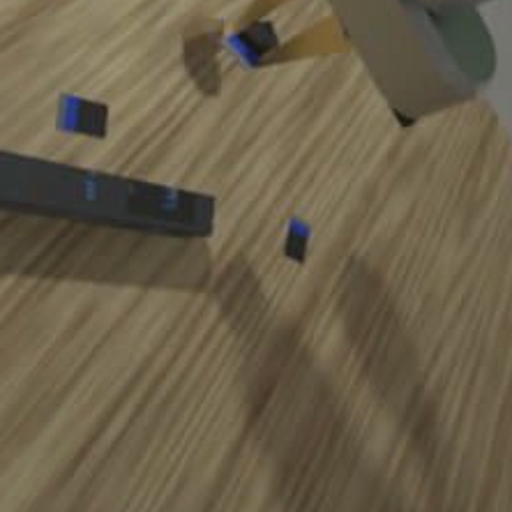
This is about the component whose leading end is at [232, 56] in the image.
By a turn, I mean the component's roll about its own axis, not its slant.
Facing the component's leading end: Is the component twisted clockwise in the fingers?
No
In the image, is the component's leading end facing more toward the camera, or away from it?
Toward
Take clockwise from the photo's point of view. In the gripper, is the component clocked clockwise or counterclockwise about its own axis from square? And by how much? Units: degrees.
Counterclockwise, 19°
